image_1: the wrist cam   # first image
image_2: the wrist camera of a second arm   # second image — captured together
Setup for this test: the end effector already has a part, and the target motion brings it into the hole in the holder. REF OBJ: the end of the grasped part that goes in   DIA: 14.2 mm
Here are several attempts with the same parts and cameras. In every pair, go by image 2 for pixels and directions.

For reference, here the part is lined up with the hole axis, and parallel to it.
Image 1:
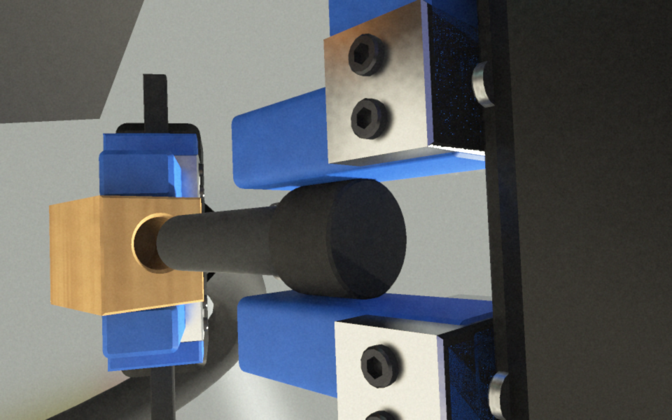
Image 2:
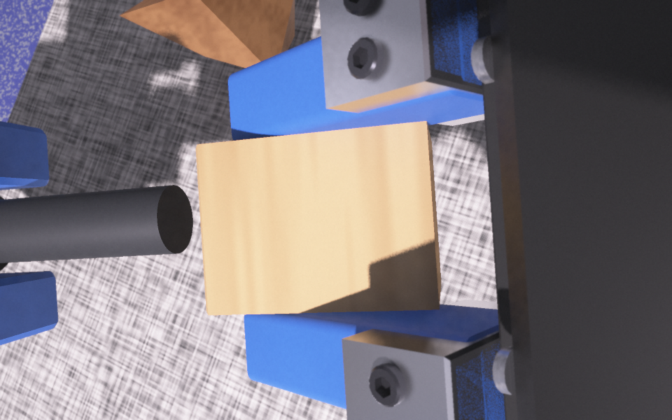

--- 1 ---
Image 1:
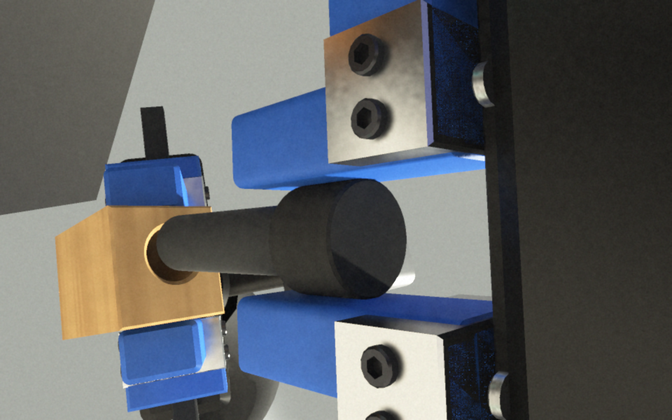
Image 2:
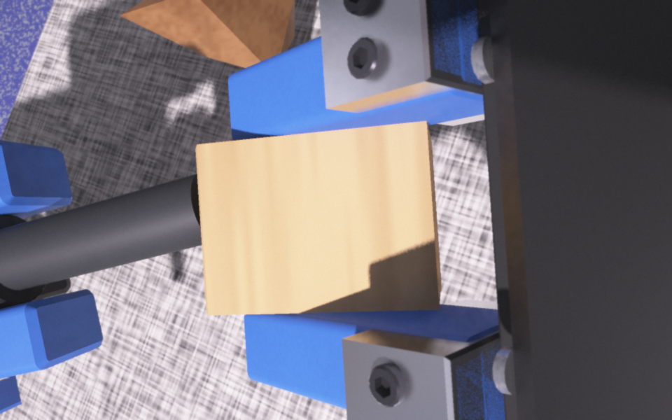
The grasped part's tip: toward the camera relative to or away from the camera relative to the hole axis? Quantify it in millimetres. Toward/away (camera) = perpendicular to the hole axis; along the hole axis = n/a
0.4 mm toward
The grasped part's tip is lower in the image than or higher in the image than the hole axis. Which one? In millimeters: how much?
2.0 mm higher
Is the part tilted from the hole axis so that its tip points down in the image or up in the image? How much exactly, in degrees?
10 deg up

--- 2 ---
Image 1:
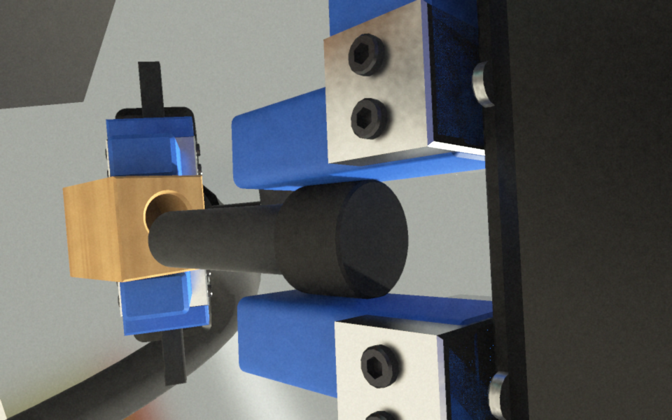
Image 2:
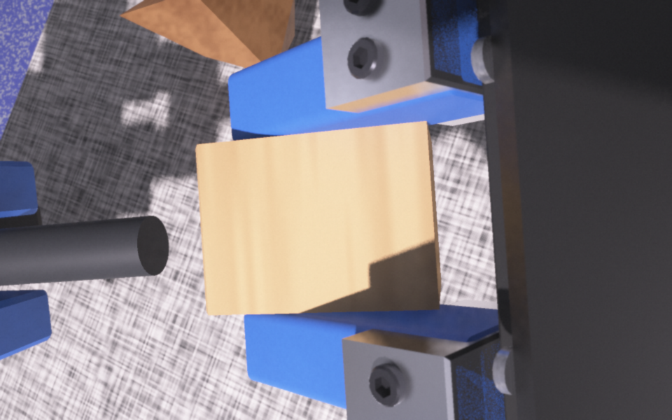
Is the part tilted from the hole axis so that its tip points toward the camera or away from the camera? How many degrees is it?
2 deg away
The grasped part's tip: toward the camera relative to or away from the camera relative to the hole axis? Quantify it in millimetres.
12.9 mm away
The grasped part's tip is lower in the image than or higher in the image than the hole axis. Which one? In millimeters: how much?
5.4 mm lower
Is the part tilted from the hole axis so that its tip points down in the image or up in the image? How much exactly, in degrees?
1 deg up

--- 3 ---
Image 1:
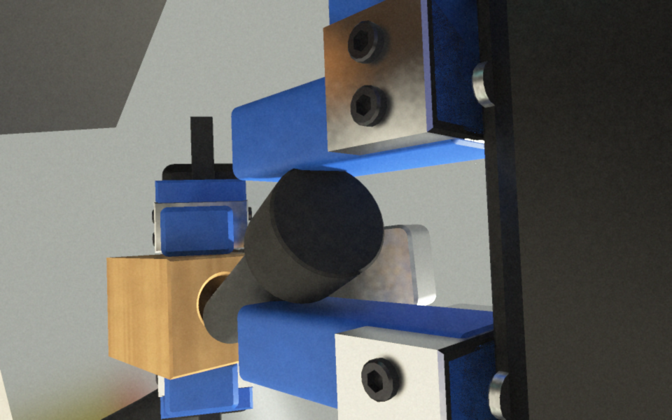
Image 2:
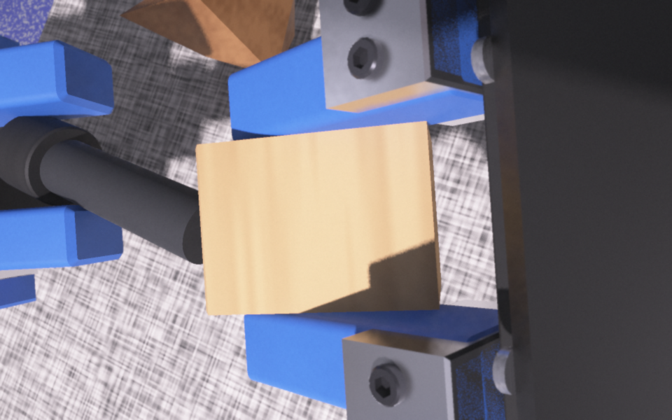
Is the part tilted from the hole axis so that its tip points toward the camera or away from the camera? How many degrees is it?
16 deg toward
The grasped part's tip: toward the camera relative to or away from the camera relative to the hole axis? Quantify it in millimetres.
1.6 mm away
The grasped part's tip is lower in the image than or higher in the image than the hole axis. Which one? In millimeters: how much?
3.1 mm lower
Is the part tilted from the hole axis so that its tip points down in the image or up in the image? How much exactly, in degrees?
22 deg down
